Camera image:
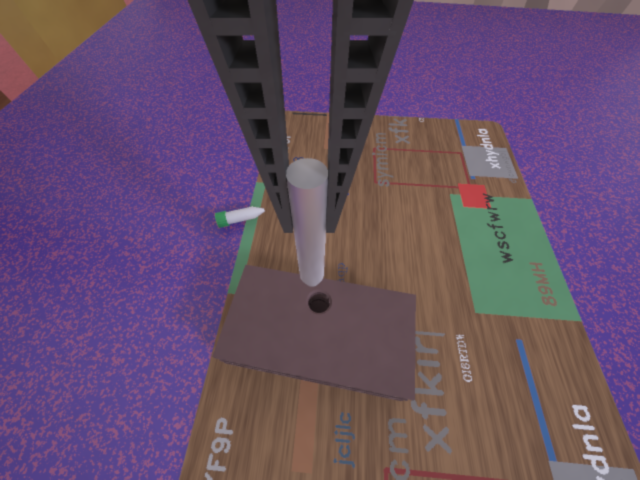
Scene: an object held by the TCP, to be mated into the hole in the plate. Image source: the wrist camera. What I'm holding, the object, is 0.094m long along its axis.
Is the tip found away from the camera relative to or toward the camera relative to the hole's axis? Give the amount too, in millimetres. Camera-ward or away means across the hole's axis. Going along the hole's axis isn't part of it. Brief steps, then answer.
Tip at (312, 279), hole at (318, 301)
Gap along the axis ≈ 28.4 mm
Pushed straight in, it lands at (312, 295)
Its miss has a component of 6.6 px away from the camera
Scale that way ≈ 1.3 px/mm
Offset = 6.6 / 1.3 = 5.1 mm
=> Away, 5.1 mm
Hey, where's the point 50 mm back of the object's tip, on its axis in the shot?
(310, 239)
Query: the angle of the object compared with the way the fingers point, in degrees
8°
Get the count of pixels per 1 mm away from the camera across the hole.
1.3
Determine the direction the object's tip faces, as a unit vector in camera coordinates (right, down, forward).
[0.01, 0.51, 0.86]
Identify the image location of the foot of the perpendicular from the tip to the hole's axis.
(319, 286)
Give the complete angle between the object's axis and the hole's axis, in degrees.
0°
